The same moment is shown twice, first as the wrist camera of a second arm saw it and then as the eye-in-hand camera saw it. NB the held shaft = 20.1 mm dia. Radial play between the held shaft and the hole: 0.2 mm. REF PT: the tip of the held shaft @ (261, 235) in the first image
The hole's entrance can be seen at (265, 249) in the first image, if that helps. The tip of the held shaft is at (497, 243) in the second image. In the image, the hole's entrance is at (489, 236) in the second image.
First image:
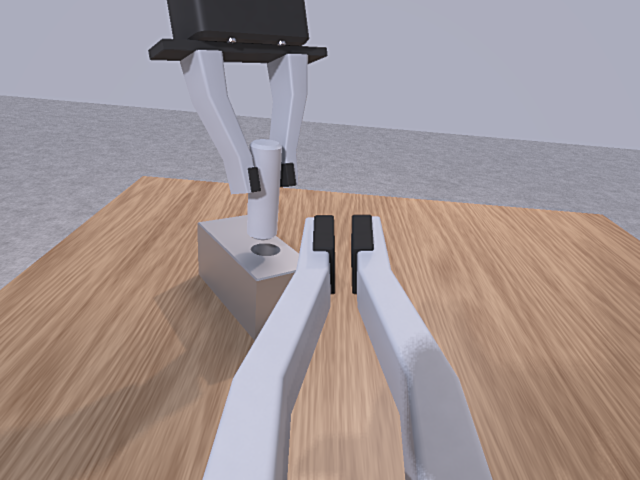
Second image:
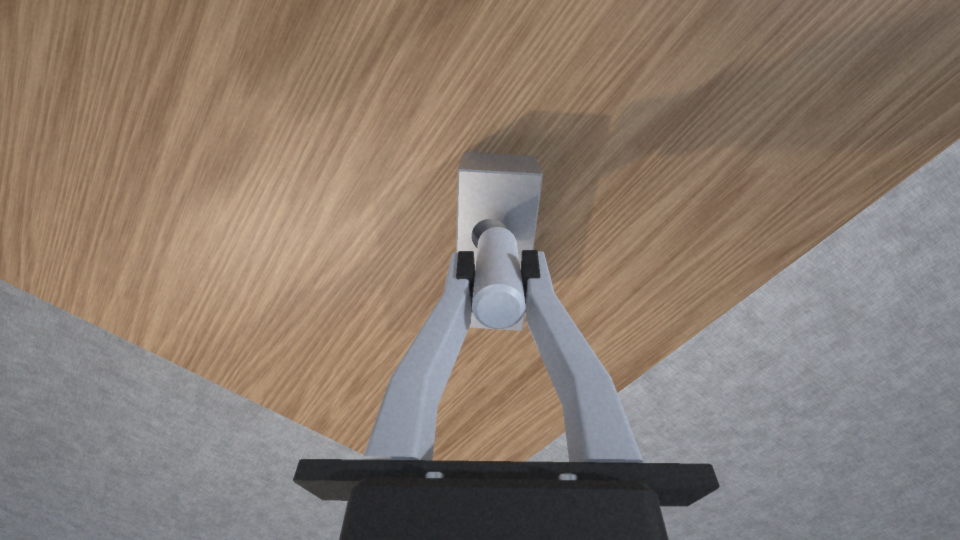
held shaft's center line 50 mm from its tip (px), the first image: (265, 162)
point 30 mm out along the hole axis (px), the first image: (267, 208)
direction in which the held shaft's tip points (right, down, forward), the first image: [-0.09, 0.90, 0.42]
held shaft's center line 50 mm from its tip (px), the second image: (498, 292)
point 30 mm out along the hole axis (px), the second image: (489, 260)
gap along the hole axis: 12 mm
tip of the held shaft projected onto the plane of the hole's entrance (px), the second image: (497, 234)
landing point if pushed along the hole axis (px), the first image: (261, 251)
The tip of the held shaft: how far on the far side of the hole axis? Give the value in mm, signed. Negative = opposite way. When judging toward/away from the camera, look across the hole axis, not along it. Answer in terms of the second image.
-1
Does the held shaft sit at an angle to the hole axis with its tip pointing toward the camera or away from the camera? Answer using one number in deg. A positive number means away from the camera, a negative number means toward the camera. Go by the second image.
1
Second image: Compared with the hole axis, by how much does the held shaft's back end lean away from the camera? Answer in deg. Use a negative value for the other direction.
-1
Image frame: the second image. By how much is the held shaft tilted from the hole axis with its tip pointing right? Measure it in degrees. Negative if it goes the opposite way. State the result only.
0
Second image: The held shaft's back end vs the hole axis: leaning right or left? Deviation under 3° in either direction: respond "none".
none
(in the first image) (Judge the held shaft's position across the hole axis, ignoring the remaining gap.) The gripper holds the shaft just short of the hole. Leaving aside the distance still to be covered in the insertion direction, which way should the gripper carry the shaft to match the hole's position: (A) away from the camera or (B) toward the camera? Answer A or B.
A
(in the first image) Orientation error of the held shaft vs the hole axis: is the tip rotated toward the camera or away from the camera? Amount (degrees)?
away, 1°
